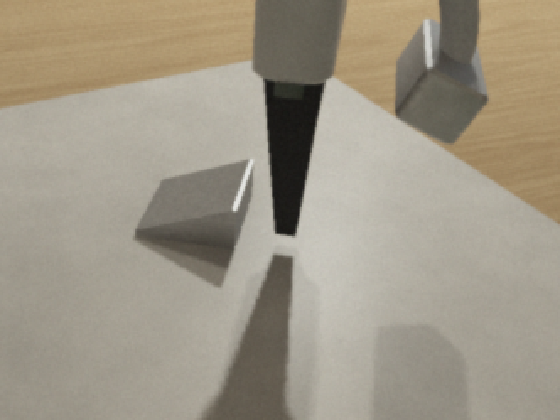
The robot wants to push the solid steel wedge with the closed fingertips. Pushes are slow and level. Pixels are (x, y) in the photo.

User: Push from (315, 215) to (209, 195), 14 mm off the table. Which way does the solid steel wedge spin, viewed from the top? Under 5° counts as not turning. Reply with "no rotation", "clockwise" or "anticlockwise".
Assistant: no rotation
